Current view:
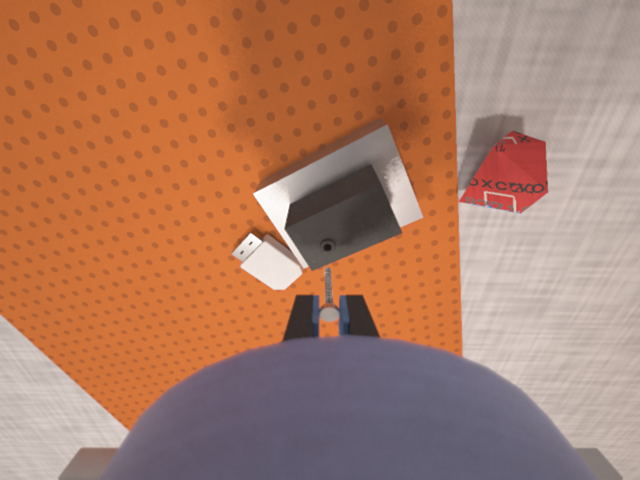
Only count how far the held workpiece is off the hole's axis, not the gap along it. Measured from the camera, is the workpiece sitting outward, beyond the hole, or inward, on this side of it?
Outward
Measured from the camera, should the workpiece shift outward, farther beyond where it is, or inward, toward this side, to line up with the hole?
Inward
